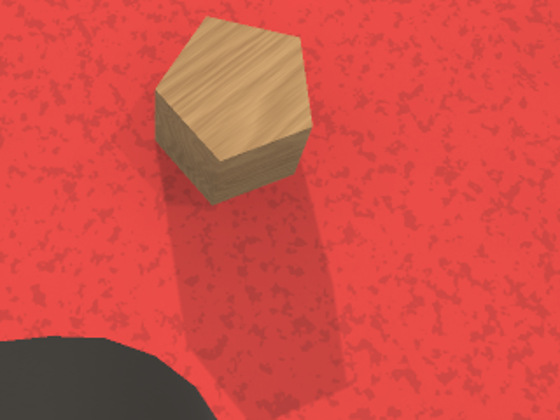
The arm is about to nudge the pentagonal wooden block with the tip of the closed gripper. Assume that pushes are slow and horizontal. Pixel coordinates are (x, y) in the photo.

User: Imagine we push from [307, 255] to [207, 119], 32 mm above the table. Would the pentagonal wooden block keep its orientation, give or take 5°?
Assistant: No
